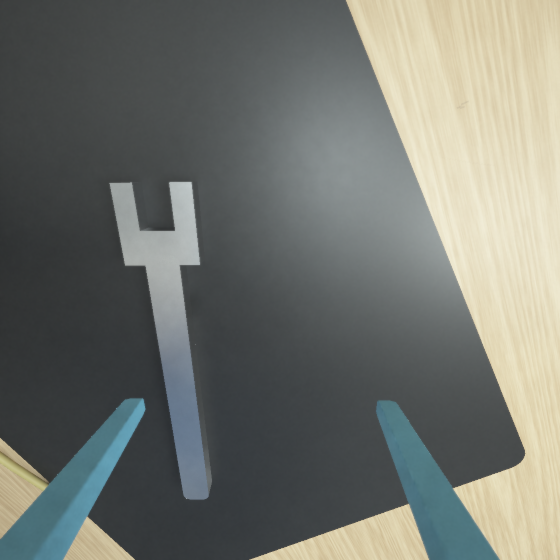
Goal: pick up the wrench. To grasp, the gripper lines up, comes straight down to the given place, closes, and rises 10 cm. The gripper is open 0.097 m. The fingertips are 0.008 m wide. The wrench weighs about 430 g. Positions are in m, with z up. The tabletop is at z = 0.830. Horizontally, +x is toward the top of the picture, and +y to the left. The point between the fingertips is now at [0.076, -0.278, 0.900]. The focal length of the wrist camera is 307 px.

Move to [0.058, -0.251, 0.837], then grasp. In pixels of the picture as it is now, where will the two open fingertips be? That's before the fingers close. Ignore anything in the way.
[148, 354] and [302, 355]

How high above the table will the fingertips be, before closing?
0.007 m

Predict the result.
It's held firmly, and lifts cleanly.
